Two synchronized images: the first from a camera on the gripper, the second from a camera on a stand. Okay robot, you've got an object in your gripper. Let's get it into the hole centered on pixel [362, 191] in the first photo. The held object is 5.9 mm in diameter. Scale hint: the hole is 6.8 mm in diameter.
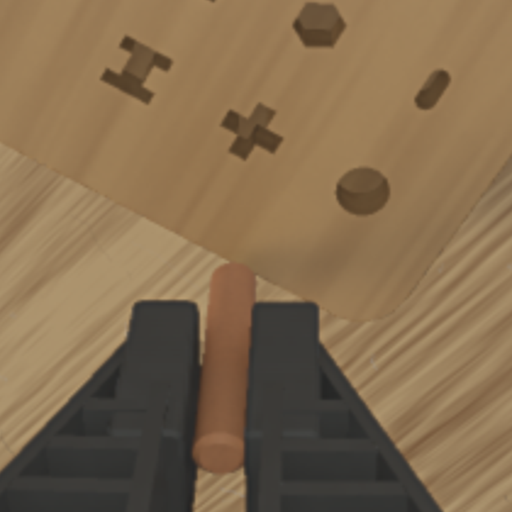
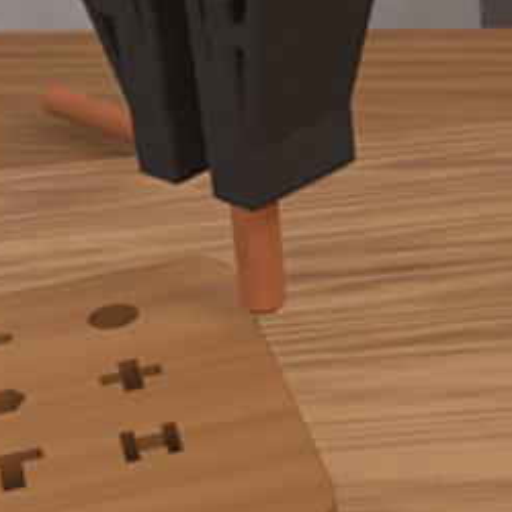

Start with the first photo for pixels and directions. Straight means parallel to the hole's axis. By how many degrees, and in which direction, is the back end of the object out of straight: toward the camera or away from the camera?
2.3°, away from the camera
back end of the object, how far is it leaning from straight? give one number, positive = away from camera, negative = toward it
+2.3°
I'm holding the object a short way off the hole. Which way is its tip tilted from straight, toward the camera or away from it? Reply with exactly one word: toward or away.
toward
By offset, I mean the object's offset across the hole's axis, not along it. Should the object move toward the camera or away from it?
toward
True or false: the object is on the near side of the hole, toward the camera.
False
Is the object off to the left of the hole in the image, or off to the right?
It's off to the left.
